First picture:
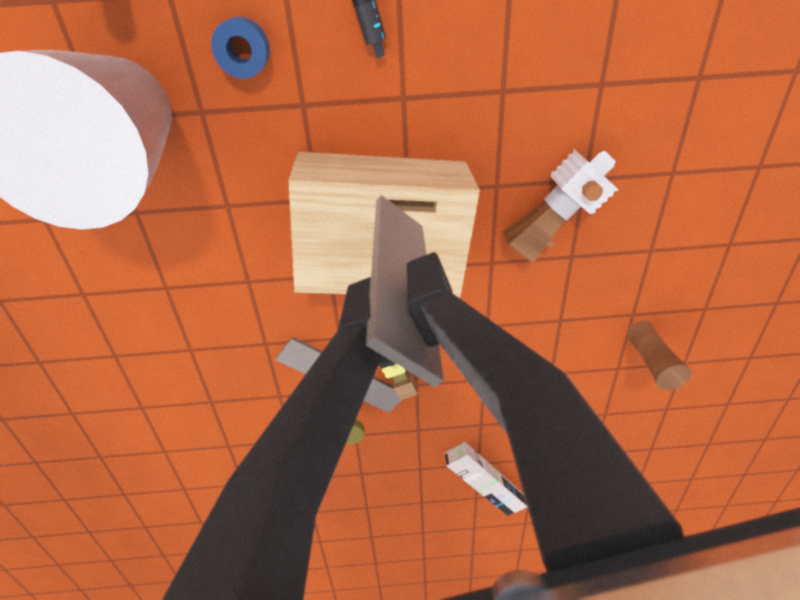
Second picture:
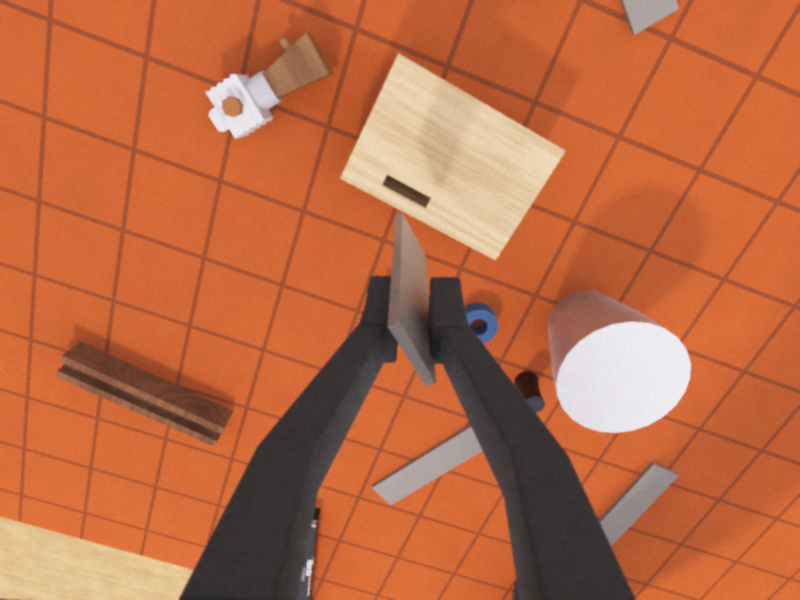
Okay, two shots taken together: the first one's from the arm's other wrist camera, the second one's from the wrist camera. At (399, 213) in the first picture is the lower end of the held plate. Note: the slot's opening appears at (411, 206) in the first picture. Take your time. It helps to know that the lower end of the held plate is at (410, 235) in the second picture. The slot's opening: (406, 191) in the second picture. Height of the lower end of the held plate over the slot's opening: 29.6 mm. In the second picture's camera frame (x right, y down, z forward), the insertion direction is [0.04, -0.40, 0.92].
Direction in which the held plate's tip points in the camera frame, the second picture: [0.01, -0.46, 0.89]
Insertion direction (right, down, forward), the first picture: [-0.06, -0.57, 0.82]
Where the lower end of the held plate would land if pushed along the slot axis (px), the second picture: (411, 217)
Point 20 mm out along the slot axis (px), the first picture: (415, 226)
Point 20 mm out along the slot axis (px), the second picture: (405, 200)
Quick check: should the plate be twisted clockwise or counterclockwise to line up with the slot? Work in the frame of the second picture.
counterclockwise
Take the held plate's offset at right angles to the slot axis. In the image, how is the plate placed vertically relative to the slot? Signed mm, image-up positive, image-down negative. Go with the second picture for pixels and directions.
-12.5 mm
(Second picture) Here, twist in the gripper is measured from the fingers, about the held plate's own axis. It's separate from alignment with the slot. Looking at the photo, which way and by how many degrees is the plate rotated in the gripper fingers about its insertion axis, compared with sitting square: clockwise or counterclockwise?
counterclockwise, 28°
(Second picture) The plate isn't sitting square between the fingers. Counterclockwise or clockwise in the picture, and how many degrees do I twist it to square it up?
Clockwise, 28°
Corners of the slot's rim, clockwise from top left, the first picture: (386, 199), (437, 202), (435, 213), (385, 210)
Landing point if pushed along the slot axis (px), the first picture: (395, 184)
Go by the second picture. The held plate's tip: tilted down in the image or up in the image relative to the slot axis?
Up
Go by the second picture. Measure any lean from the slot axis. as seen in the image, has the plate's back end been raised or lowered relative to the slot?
it's been lowered.
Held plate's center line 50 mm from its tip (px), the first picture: (402, 276)
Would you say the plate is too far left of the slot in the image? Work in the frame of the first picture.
Yes
